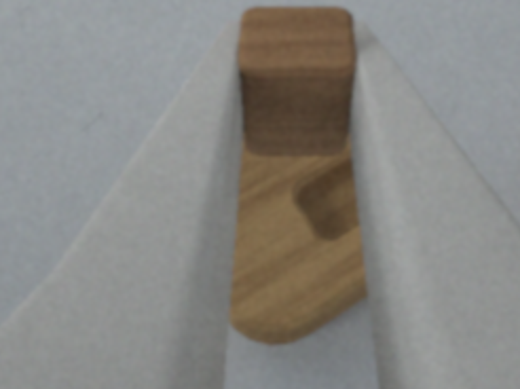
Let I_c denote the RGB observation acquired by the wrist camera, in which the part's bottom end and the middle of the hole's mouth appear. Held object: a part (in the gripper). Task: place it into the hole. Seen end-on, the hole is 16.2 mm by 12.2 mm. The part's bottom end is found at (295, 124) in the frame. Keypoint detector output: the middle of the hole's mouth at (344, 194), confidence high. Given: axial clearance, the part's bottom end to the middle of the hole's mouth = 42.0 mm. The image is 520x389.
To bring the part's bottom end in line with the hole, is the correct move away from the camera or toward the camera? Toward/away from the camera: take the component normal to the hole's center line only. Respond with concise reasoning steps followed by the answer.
Lower end at (295, 124), hole at (344, 194)
Gap along the axis ≈ 42.0 mm
Pushed straight in, it lands at (304, 244)
Its miss has a component of 49.9 px toward the camera
Scale that way ≈ 5.31 px/mm
Offset = 49.9 / 5.31 = 9.4 mm
=> Away

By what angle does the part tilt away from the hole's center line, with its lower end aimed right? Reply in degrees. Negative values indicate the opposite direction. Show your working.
Lower end at (295, 124)
20 mm back along its center line: (297, 47)
If it were straight, that would be at (289, 43)
The difference has a component of 7.5 px right
At about 7.82 px/mm, that's 7.5 / 7.82 = 1.0 mm
Its top leans asin(1.0 / 20) = 3° that way, so its lower end points left
=> -3

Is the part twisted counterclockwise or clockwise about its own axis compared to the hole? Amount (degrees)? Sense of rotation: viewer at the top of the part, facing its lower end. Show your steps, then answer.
Across its lower end, its midline runs from (250, 124) to (340, 124)
Matched to the hole, that would run from (256, 145) to (333, 103)
So it's rolled about 31° clockwise
=> Clockwise, 31°

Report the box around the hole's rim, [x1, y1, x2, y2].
[291, 148, 398, 244]

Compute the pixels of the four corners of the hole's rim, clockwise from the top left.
(291, 189), (361, 148), (398, 198), (325, 244)
